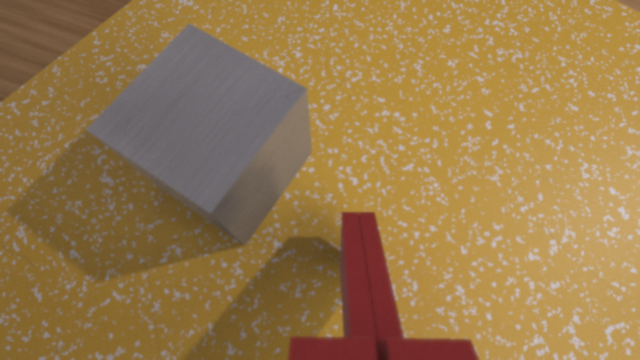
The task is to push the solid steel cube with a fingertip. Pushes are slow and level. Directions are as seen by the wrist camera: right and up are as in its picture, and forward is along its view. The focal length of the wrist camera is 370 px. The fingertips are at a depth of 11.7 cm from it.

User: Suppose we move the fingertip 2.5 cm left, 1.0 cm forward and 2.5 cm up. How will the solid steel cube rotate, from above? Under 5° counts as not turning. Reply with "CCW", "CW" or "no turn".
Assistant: CCW
